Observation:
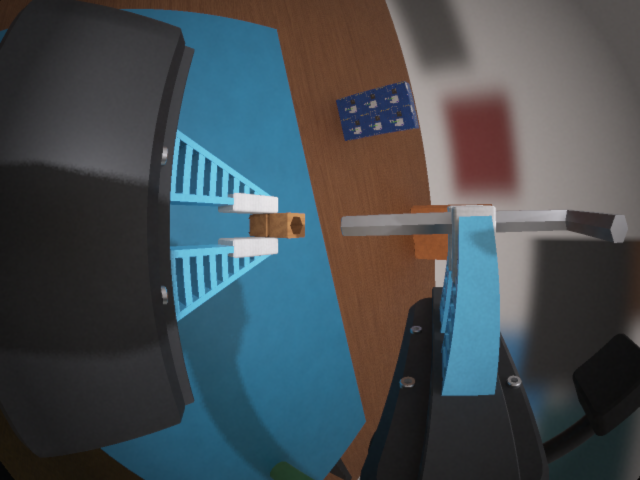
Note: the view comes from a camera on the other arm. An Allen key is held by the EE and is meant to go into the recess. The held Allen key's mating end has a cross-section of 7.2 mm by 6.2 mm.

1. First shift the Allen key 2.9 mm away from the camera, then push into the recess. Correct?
No. Swing the Allen key's rear end 2 degrees down in the image and 10 degrees towards the camera, pivoting on its tip. Turn it 6 degrees clockwise, as seen from its rear end. Then make that move, and slide it straight in.
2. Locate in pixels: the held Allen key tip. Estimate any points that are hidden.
(343, 226)
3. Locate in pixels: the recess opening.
(296, 225)
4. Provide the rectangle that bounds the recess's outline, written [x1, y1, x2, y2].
[290, 216, 302, 234]
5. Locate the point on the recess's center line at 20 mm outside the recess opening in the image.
(342, 225)
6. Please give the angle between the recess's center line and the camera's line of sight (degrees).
51
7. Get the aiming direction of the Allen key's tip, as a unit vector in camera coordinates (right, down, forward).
[-0.92, 0.03, 0.39]
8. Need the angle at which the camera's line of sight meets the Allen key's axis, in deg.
71
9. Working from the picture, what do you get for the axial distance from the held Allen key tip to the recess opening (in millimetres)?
22.1
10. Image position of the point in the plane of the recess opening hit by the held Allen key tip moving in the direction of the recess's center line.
(291, 225)
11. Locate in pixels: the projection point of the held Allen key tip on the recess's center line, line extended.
(347, 225)
